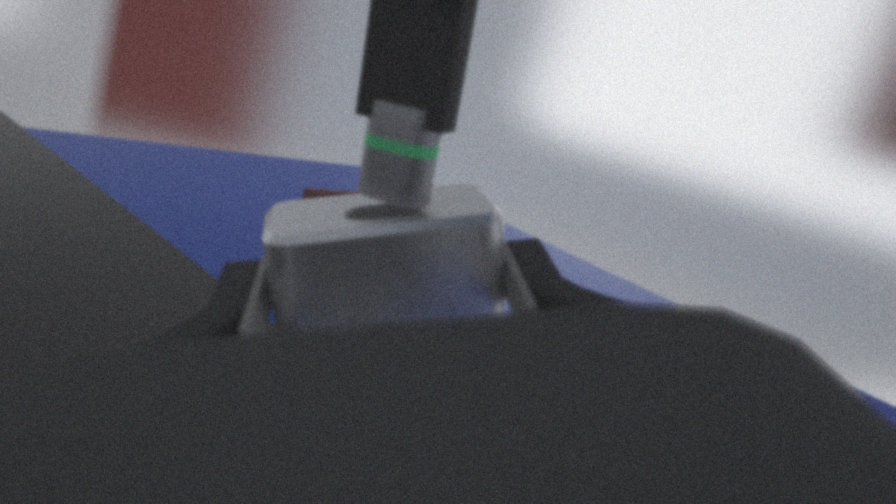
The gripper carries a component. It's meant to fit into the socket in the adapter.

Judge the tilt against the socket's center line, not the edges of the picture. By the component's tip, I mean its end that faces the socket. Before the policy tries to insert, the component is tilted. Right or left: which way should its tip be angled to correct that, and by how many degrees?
Right, 13 degrees
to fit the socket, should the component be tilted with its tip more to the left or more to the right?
right
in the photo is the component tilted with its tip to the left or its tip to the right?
left
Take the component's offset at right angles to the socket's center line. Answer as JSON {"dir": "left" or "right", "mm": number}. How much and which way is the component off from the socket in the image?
{"dir": "right", "mm": 1.9}
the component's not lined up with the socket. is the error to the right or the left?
to the right
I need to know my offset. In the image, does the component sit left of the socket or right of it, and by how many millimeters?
Right of it, 1.9 mm
